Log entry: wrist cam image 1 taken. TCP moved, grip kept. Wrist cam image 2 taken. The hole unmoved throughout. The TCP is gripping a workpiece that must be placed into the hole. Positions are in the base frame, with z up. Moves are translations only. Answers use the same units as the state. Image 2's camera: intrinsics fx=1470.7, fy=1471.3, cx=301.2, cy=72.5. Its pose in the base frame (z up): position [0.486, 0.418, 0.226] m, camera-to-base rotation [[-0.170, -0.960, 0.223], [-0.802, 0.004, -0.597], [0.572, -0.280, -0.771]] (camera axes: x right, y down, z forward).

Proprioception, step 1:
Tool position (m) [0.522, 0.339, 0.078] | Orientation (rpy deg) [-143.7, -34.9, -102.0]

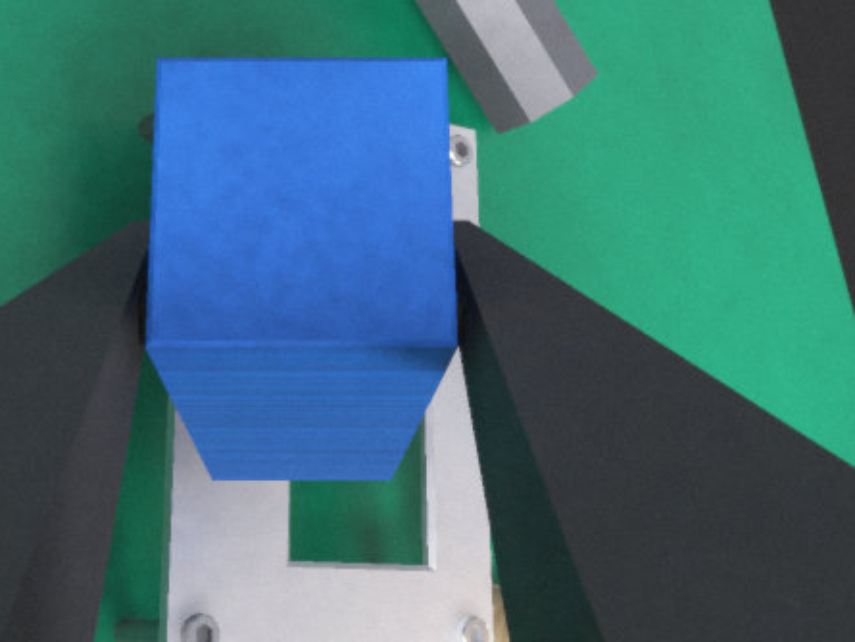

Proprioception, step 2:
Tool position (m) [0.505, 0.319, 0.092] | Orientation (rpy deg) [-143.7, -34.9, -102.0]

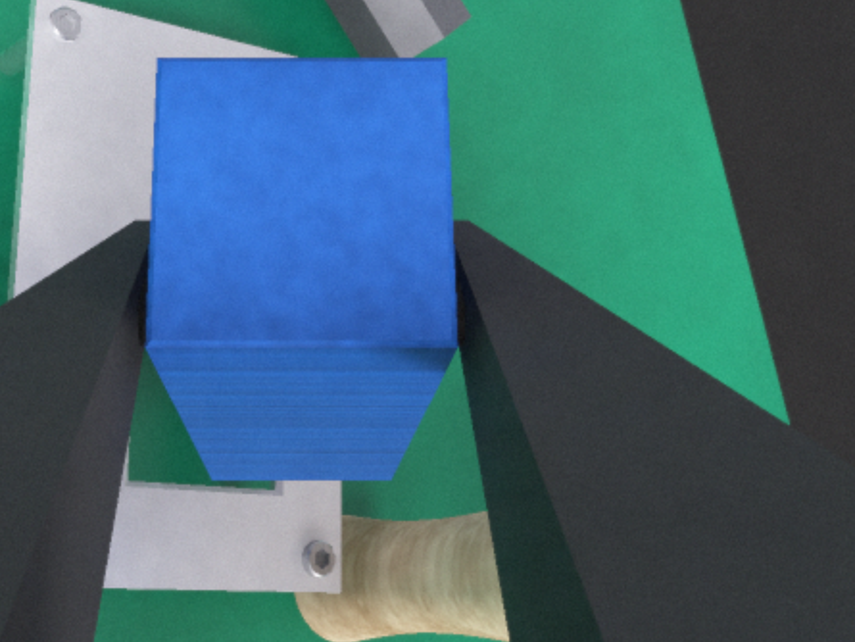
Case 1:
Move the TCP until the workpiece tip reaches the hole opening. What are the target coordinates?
[0.507, 0.319, 0.064]

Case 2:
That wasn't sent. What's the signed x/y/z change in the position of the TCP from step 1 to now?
[-0.017, -0.020, 0.014]

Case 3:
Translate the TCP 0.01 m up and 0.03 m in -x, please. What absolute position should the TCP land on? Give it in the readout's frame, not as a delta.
[0.475, 0.319, 0.102]
